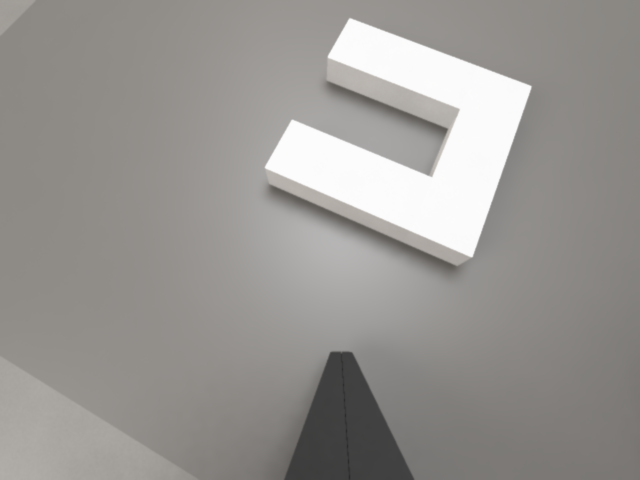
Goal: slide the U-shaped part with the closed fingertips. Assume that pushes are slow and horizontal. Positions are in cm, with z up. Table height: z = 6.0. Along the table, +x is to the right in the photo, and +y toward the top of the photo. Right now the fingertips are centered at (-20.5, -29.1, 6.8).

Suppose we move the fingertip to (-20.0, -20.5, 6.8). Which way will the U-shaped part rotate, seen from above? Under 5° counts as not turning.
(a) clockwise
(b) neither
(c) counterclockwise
a

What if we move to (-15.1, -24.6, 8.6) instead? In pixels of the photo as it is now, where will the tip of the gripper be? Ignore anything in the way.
(501, 219)

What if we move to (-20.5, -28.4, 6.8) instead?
(340, 335)
